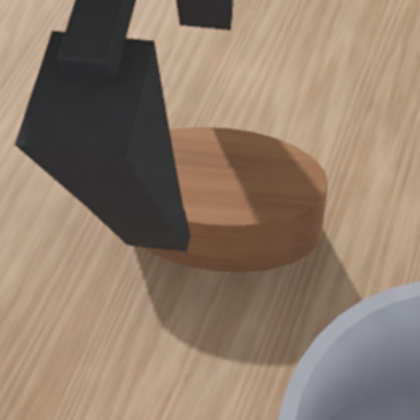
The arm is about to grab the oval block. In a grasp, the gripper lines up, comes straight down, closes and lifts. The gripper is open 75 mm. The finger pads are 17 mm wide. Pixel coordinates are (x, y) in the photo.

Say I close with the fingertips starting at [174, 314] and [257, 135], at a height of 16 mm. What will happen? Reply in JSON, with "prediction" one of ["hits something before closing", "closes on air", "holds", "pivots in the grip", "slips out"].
{"prediction": "holds"}
